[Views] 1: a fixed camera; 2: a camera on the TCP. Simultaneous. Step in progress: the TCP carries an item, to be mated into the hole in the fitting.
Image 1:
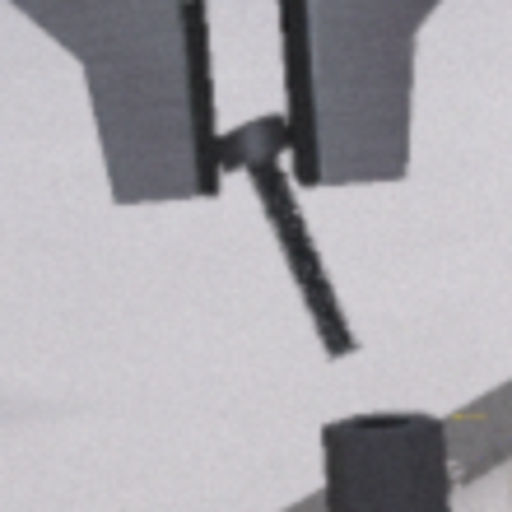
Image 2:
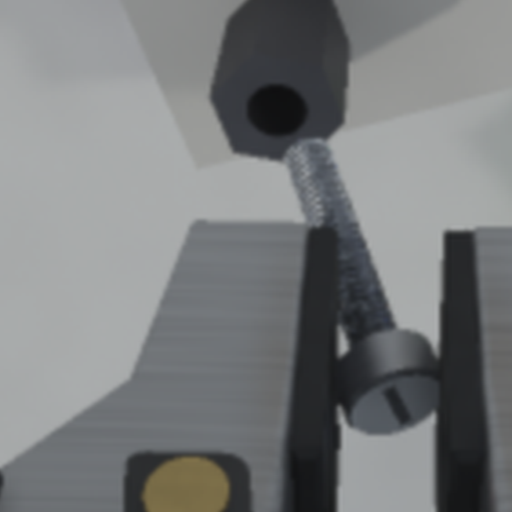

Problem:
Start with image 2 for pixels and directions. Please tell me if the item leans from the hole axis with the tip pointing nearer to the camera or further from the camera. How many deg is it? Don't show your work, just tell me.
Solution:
Nearer, 11°
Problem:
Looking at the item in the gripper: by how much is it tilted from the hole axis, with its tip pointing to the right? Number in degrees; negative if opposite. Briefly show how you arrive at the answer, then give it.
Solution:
Tip at (307, 154)
20 mm back along its center line: (377, 350)
If it were straight, that would be at (289, 315)
The difference has a component of 93.9 px to the right
At about 13.97 px/mm, that's 93.9 / 13.97 = 6.7 mm
Its back end leans asin(6.7 / 20) = 20° that way, so its tip points to the left
Final answer: -20
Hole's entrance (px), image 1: (381, 423)
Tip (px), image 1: (344, 355)
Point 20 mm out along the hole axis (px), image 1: (366, 224)
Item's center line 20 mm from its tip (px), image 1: (265, 170)
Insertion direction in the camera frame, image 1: [0.11, 0.98, 0.19]
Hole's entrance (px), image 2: (277, 110)
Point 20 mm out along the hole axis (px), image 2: (255, 255)
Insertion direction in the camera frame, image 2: [0.03, -0.47, 0.88]
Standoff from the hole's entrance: 7.2 mm
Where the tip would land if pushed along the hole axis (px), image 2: (312, 107)
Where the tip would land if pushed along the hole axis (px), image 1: (350, 426)
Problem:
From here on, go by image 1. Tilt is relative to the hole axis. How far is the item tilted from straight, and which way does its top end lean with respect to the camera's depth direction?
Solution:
12 degrees, top end away from the camera
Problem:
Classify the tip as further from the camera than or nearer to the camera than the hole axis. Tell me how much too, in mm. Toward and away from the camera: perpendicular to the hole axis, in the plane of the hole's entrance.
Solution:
Nearer, 0.5 mm
